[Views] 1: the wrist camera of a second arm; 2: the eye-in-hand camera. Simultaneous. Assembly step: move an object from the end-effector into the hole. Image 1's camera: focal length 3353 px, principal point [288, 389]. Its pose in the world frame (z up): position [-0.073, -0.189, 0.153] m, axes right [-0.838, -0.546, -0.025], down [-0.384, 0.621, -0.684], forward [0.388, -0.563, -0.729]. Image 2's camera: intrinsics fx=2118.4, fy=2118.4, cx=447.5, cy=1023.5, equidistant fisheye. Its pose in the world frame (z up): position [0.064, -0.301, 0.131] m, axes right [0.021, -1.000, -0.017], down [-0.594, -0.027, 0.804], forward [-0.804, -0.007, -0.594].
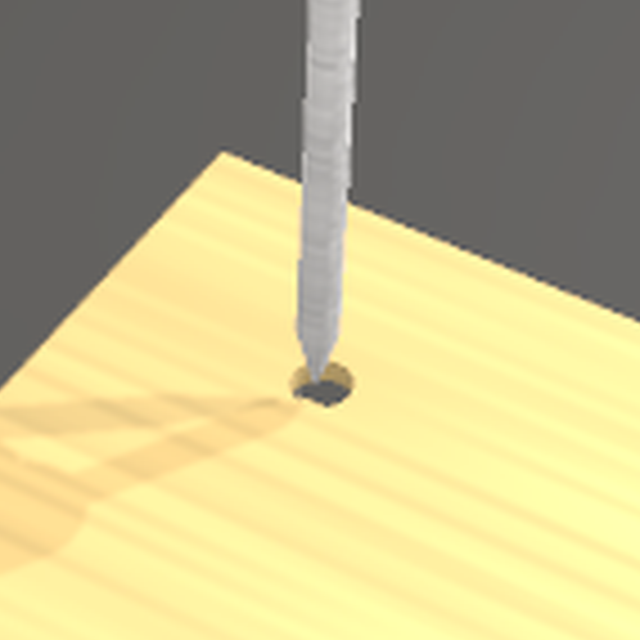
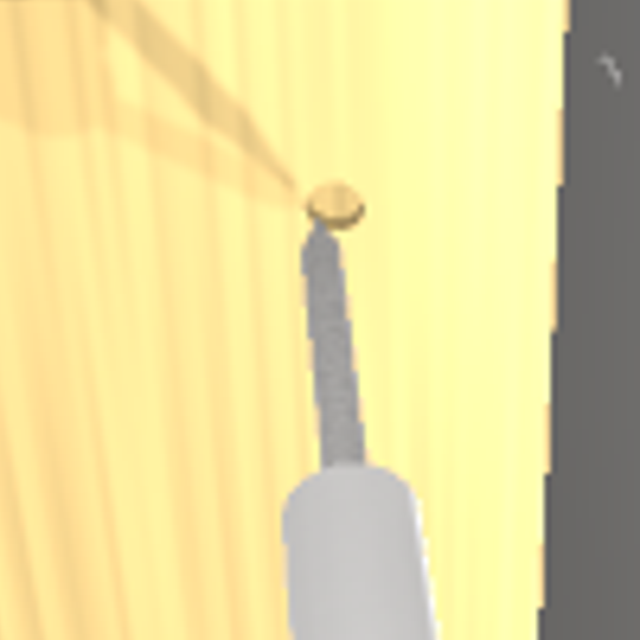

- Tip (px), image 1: [315, 381]
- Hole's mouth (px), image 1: [321, 383]
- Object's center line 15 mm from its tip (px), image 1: [326, 159]
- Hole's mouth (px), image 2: [334, 207]
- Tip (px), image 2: [317, 221]
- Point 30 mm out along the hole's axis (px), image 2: [299, 524]
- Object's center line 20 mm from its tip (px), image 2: [339, 415]
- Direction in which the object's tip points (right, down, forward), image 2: [-0.10, -0.79, 0.60]
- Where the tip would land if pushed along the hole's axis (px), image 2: [318, 210]
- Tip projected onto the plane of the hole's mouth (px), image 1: [316, 396]
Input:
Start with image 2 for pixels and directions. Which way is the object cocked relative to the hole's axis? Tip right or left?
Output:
Left
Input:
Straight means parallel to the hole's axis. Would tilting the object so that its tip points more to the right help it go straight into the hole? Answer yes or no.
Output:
yes
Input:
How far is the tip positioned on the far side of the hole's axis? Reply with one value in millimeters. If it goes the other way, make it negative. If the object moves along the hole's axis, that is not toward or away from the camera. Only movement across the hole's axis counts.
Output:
0.4
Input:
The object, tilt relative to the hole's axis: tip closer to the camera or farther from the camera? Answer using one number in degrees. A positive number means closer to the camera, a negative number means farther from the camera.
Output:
-1.5
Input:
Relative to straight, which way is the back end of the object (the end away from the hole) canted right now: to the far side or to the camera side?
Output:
Camera side
